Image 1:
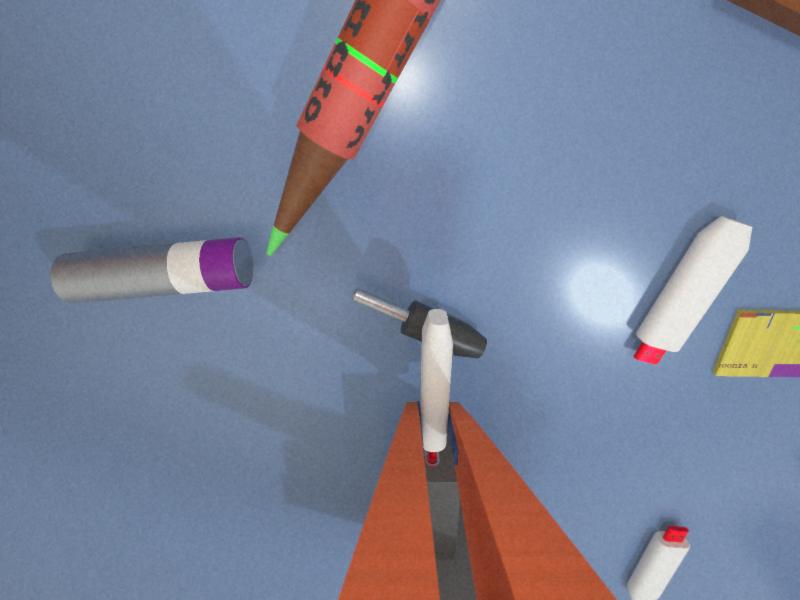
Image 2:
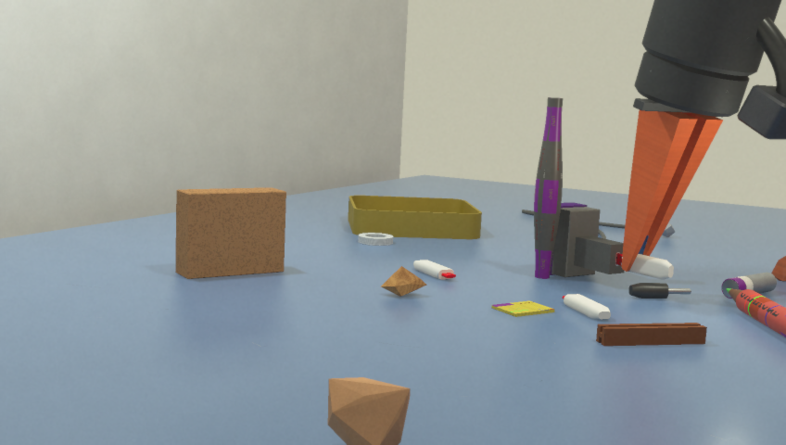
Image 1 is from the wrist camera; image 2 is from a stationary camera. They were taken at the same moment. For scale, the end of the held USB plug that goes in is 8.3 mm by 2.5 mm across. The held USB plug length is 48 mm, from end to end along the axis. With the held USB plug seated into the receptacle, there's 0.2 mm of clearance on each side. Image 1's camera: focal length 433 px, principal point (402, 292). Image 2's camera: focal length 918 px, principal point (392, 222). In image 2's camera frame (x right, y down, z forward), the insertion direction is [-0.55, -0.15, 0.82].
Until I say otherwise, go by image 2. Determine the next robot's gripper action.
It's lined up and straight, so push it straight in.
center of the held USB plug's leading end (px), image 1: (431, 452)
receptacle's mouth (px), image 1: (431, 452)
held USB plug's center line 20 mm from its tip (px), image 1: (434, 401)
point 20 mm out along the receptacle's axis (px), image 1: (433, 401)
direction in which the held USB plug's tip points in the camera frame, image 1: [0.00, 0.89, 0.45]
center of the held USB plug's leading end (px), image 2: (618, 258)
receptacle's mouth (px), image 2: (617, 259)
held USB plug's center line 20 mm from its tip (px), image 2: (639, 264)
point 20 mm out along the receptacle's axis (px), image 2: (639, 264)
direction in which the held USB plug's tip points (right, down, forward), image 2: [-0.54, -0.14, 0.83]
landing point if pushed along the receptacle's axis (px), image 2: (617, 258)
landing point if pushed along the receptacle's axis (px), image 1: (431, 452)
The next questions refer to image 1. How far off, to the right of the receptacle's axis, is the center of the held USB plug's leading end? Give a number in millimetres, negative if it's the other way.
-0.1
